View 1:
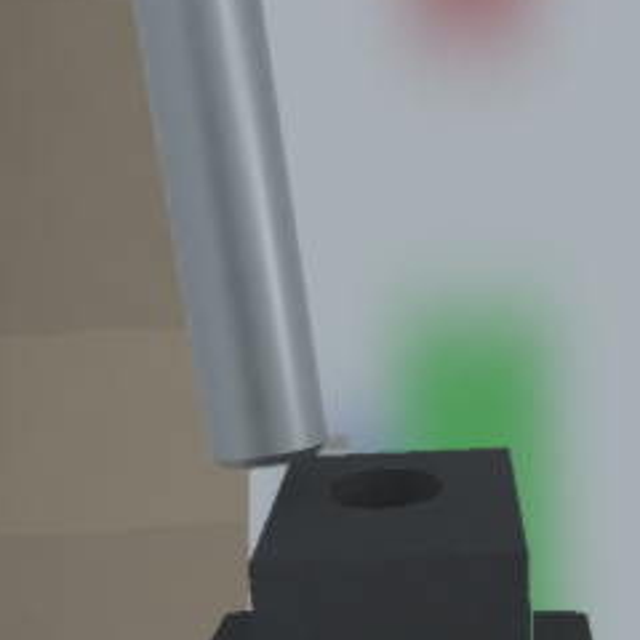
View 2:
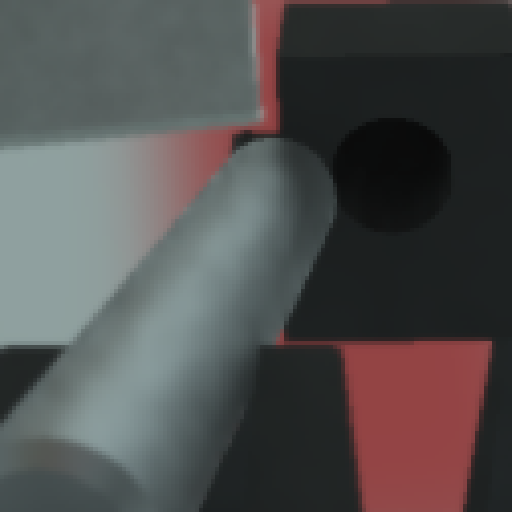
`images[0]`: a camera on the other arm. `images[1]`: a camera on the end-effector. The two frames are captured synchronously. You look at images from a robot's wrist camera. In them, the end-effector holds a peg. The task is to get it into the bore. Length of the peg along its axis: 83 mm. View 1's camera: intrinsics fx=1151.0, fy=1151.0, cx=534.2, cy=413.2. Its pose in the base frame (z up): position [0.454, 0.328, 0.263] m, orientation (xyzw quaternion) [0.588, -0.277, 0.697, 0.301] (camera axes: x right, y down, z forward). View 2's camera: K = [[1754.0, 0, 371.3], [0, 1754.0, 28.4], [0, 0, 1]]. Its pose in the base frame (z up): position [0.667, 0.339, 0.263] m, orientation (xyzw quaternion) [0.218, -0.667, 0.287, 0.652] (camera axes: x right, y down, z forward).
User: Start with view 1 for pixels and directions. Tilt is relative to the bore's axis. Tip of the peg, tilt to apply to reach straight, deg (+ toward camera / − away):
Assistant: -9°
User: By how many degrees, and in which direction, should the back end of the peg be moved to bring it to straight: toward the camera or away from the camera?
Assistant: 9°, toward the camera
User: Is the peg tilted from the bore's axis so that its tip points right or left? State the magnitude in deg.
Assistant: Right, 4°
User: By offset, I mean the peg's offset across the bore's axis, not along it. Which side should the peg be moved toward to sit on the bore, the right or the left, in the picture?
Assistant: right
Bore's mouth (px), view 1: (385, 487)
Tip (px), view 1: (270, 459)
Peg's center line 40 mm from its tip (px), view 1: (206, 54)
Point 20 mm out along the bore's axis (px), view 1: (373, 296)
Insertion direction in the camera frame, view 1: [0.02, 0.96, 0.28]
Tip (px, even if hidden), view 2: (276, 196)
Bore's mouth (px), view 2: (392, 175)
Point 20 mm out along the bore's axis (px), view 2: (396, 255)
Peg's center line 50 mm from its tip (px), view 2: (175, 355)
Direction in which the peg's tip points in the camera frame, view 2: [0.09, -0.12, 0.99]
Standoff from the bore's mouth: 3.8 mm
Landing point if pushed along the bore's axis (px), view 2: (278, 182)
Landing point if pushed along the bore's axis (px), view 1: (273, 494)
